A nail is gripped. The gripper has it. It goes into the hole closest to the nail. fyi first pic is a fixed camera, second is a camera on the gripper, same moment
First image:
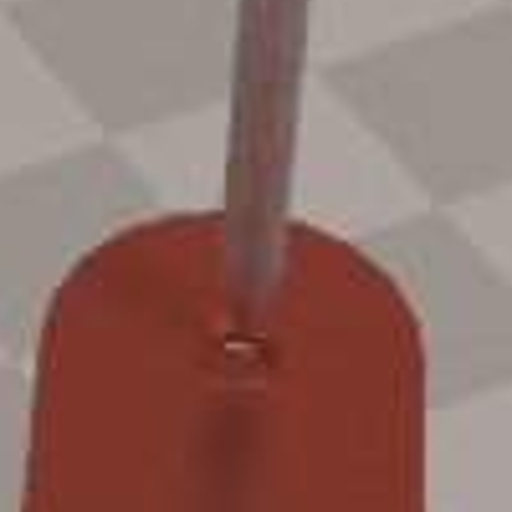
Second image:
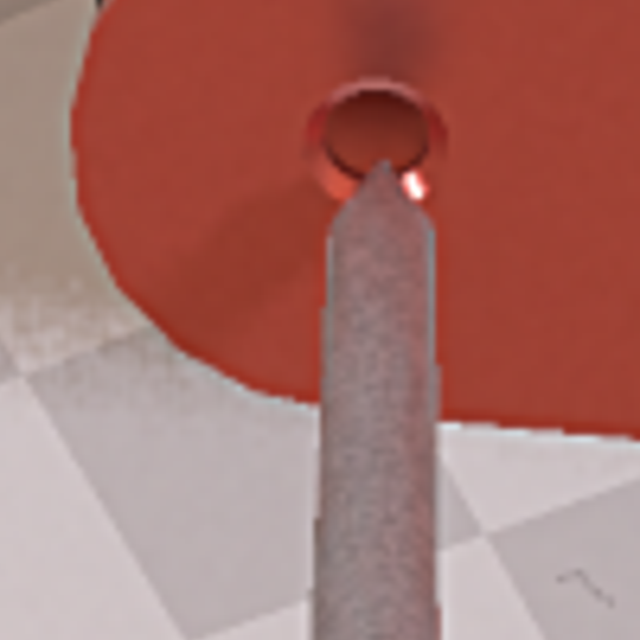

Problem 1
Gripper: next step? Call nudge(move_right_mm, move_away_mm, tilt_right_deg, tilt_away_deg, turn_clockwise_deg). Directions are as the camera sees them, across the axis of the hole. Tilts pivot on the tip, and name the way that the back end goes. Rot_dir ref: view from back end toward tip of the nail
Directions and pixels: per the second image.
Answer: nudge(-0.3, 0.5, -1, 0, 0)
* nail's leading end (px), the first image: (244, 327)
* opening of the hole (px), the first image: (235, 352)
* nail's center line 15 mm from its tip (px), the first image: (258, 177)
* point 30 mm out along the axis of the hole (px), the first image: (262, 40)
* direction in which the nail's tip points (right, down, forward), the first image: [-0.01, 0.63, 0.77]
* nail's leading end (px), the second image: (382, 168)
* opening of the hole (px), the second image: (375, 145)
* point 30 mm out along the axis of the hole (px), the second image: (359, 533)
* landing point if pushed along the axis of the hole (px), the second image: (383, 135)
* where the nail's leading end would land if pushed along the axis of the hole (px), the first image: (242, 356)
